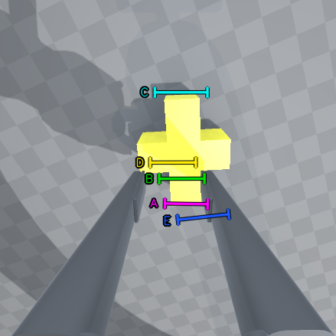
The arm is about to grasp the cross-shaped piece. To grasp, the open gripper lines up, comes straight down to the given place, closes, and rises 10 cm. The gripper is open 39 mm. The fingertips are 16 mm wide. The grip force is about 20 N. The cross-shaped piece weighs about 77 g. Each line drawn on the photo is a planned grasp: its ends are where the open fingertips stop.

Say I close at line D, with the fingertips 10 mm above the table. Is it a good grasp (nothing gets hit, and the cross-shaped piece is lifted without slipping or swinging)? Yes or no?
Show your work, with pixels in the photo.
Open fingertips: (150, 162) and (195, 162)
Way in: a finger hits the cross-shaped piece at (199, 163).
Answer: No
